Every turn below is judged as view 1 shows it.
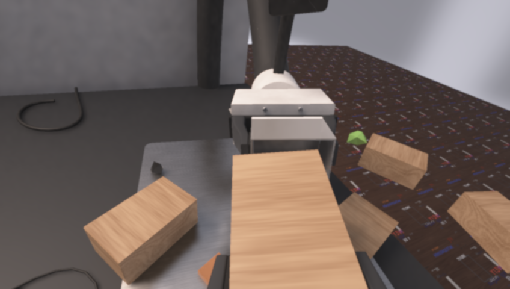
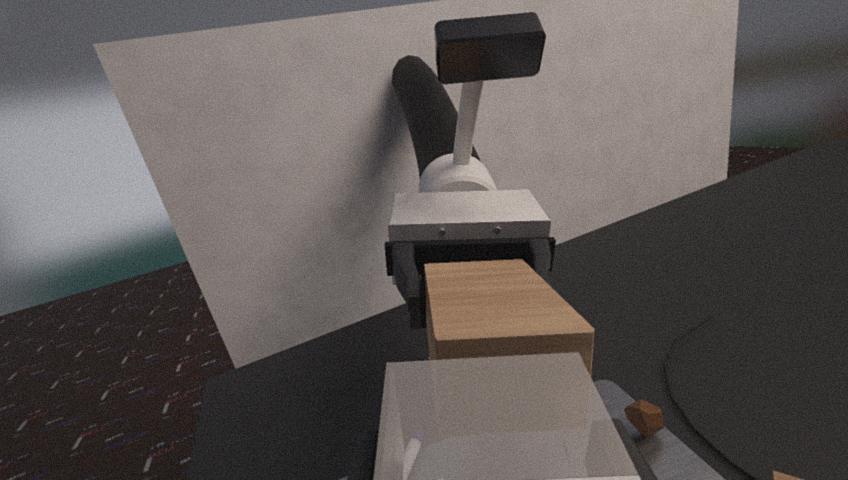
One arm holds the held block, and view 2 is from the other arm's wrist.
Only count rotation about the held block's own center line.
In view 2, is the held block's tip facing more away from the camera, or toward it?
toward
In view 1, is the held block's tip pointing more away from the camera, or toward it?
away
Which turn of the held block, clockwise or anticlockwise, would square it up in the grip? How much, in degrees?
0°
